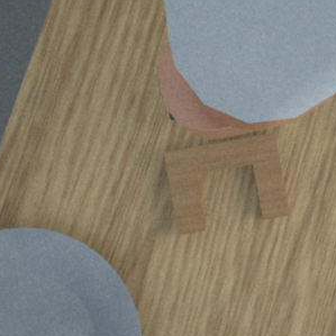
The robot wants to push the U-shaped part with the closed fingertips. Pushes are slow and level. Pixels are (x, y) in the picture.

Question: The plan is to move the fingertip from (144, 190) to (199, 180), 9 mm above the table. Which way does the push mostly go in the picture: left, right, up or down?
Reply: right

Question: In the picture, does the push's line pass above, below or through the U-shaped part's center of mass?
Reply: Through it

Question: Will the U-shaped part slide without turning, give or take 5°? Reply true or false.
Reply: true
